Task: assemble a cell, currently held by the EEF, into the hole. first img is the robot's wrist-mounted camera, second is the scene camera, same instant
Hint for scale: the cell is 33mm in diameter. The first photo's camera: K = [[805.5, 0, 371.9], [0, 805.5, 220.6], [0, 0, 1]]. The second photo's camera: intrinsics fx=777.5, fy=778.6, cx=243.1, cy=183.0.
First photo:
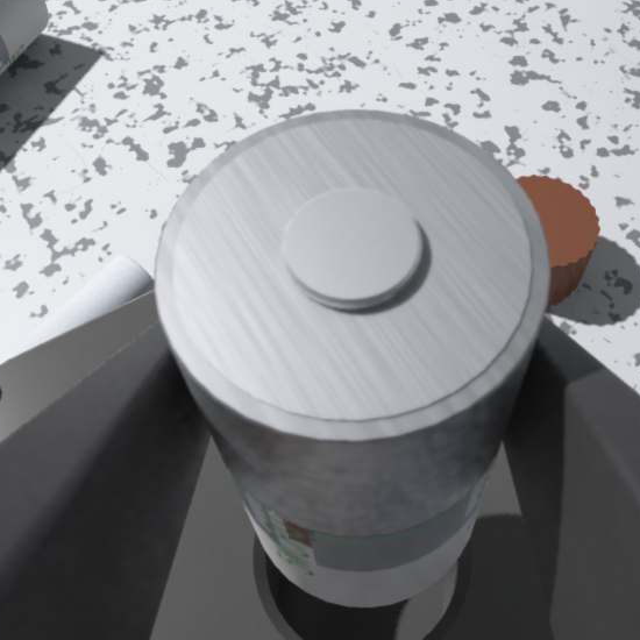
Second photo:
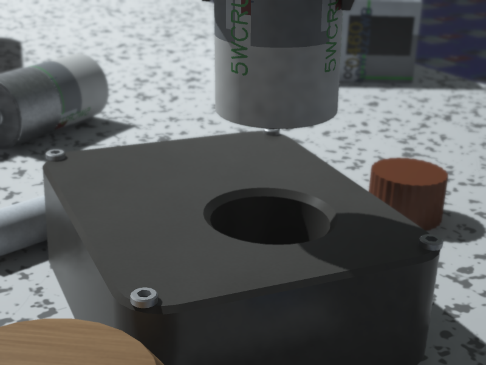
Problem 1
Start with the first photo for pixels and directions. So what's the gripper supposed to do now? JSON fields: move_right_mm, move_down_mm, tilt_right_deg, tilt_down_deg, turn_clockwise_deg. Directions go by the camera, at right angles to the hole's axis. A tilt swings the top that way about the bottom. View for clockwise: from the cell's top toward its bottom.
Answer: {"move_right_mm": 0.1, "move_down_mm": 1.2, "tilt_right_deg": 2, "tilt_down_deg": -1, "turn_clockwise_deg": 0}
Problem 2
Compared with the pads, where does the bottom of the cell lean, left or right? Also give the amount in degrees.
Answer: Right, 1.8°
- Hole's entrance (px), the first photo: (362, 548)
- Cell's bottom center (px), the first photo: (364, 483)
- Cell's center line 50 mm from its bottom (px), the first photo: (355, 314)
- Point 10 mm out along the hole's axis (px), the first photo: (363, 532)
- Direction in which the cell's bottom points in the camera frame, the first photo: [0.01, 0.58, 0.81]
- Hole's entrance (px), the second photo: (270, 213)
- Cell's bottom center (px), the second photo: (276, 109)
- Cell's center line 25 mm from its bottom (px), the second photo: (278, 16)
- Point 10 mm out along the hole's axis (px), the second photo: (272, 181)
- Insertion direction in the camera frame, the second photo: [-0.04, 0.92, 0.38]
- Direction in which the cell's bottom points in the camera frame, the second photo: [0.00, 0.92, 0.39]
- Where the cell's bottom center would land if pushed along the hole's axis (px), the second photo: (270, 212)
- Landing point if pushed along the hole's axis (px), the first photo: (362, 541)
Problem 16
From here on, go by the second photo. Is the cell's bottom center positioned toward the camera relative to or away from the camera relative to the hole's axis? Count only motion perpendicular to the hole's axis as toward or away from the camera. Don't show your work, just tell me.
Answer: Away
